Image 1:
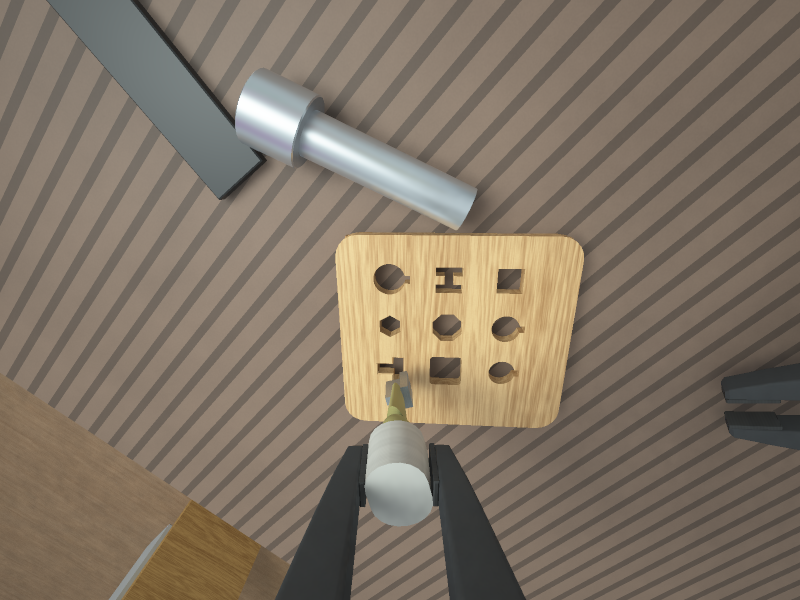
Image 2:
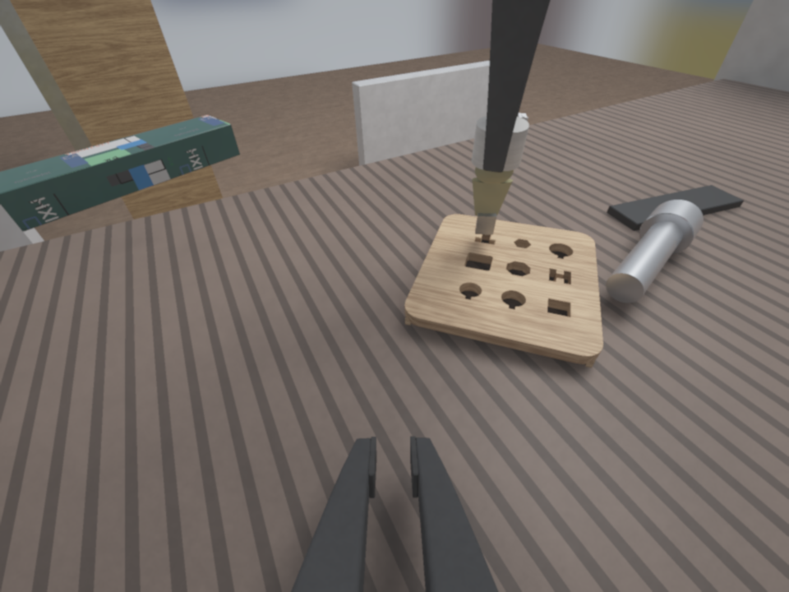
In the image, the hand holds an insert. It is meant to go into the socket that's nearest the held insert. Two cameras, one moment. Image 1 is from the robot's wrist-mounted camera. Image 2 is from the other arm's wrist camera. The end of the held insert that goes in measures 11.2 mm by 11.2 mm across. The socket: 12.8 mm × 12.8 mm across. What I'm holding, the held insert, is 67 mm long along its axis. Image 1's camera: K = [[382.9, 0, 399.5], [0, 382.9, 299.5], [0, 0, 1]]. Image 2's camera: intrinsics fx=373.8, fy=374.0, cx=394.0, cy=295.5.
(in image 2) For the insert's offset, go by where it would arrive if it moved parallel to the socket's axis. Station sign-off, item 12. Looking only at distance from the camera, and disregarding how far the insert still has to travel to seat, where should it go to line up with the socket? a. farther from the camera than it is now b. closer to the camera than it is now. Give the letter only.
a

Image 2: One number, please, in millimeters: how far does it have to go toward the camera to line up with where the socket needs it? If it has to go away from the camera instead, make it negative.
-4.3 mm

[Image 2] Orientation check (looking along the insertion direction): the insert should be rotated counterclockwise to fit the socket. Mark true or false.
False

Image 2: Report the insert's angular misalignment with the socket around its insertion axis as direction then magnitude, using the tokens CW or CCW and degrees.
CCW 13

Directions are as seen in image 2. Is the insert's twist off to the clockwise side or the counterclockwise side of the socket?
counterclockwise

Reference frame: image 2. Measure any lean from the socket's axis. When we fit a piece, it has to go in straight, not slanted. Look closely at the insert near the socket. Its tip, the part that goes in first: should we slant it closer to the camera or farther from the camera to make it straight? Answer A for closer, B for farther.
A

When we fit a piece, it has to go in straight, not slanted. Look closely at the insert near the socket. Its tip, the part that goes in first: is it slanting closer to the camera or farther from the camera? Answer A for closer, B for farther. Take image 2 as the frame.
B

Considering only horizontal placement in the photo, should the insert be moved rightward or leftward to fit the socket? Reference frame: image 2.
It should be moved rightward.

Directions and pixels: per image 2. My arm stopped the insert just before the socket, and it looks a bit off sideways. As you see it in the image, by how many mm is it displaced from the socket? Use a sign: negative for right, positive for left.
+2.2 mm
